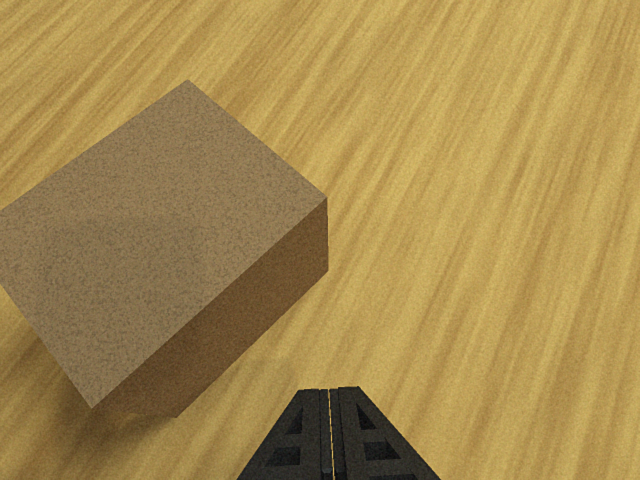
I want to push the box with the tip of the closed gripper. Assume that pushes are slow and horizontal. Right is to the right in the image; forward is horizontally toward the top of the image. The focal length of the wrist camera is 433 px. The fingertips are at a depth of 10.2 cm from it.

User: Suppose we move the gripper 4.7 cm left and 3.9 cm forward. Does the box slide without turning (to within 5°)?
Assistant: No.

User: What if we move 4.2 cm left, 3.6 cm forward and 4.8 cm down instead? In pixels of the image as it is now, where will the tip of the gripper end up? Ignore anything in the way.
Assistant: (217, 313)

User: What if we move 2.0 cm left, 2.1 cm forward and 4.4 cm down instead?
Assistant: (271, 352)
